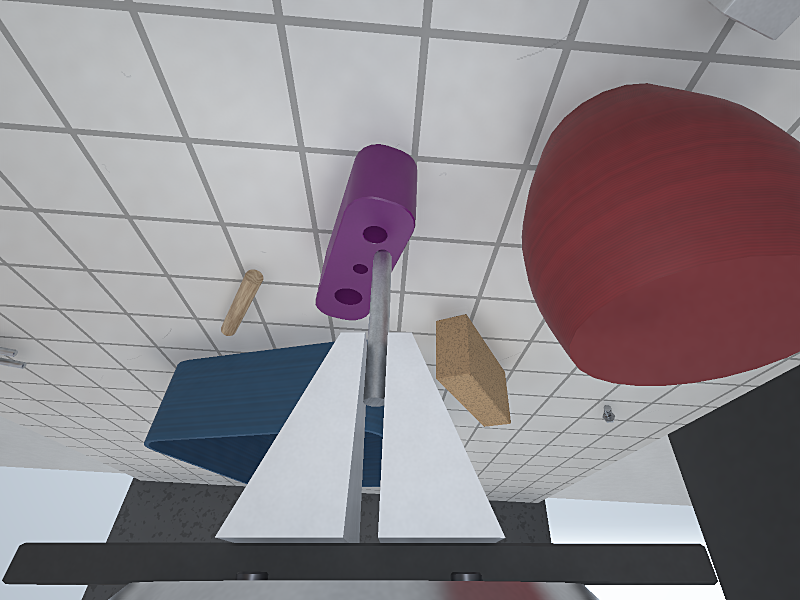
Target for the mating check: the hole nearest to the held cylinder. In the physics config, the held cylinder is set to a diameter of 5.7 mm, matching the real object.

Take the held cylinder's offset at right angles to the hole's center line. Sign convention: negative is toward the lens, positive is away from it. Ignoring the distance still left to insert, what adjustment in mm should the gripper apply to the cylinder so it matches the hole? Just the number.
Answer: -3

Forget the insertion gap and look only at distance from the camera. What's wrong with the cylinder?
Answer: Too far from the camera.

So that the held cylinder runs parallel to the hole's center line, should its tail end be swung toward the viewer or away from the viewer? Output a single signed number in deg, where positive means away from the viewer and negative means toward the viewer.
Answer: 0

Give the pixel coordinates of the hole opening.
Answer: (375,235)

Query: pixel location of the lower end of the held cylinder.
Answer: (382,252)

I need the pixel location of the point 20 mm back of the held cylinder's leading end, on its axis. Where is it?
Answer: (380,303)

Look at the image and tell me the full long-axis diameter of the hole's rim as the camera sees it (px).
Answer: 24

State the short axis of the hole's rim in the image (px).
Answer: 17

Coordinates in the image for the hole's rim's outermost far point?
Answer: (374,243)

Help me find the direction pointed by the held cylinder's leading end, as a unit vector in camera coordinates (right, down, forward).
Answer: [0.00, -0.79, 0.61]

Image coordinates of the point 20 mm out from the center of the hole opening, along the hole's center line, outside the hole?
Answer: (368,285)

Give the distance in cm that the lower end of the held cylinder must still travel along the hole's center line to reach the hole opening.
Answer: 0.4 cm

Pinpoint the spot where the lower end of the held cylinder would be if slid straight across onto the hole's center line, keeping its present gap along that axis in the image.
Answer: (373,244)

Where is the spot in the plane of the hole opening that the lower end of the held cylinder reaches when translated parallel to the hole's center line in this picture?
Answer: (383,242)

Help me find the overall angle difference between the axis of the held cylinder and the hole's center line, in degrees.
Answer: 2
